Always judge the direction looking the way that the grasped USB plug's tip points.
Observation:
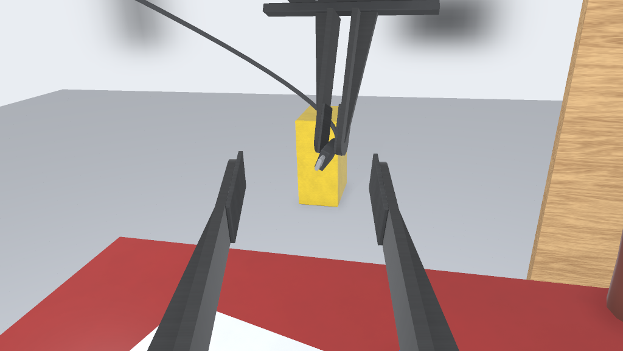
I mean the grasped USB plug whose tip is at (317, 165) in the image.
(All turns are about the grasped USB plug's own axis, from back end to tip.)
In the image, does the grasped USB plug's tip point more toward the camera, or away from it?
Toward
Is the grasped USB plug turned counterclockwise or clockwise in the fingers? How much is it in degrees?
Counterclockwise, 23°
